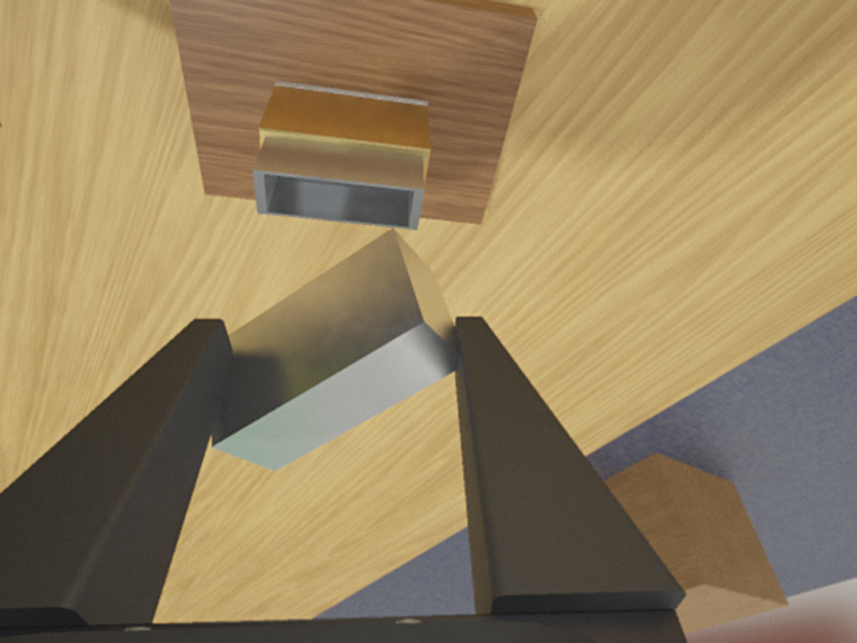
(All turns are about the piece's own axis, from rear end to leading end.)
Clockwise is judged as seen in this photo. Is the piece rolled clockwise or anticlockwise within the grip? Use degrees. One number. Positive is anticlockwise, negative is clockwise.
31

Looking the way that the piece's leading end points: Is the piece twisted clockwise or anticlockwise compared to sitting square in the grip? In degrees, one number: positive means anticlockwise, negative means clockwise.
31
